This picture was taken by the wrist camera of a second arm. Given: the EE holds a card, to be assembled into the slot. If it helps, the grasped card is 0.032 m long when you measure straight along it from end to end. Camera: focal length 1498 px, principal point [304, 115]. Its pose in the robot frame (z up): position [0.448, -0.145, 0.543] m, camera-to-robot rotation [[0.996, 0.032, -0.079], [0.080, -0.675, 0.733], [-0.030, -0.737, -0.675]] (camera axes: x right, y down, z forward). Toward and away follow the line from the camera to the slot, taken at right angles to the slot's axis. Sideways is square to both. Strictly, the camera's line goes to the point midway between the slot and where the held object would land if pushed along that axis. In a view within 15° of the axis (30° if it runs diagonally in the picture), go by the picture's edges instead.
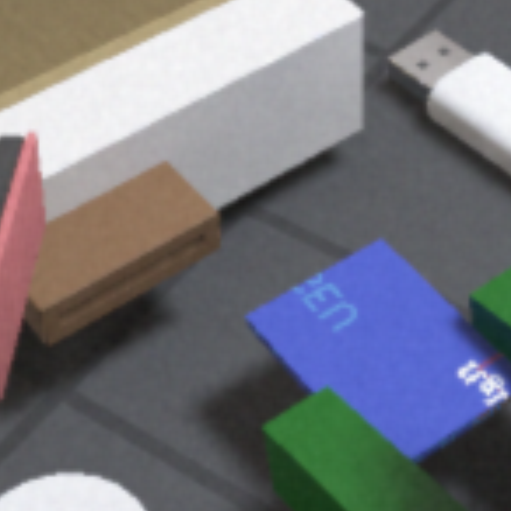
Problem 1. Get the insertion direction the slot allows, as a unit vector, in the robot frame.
[-0.67, 0.74, 0.00]
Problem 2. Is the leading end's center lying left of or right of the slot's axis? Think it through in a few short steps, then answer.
Leading end at [314, 280], slot at [134, 278]
Gap along the axis ≈ 16.0 mm
Pushed straight in, it lands at [249, 217]
Its miss has a component of 124.4 px right
Scale that way ≈ 6.88 px/mm
Offset = 124.4 / 6.88 = 18.1 mm
Answer: Right
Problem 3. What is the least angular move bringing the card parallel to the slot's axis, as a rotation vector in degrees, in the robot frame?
[-1, -1, 1]
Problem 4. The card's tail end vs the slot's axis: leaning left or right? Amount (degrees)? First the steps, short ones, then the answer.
Leading end at [314, 280]
30 mm back along its center line: [449, 420]
If it were straight, that would be at [454, 415]
The difference has a component of 6.8 px left
At about 7.65 px/mm, that's 6.8 / 7.65 = 0.9 mm
Its tail end leans asin(0.9 / 30) = 2° that way, so its leading end points right
Answer: 2 deg left
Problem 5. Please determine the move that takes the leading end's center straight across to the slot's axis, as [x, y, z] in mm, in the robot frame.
[-15.0, -13.4, 0.7]
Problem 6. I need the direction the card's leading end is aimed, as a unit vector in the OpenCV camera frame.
[-0.59, -0.55, 0.60]
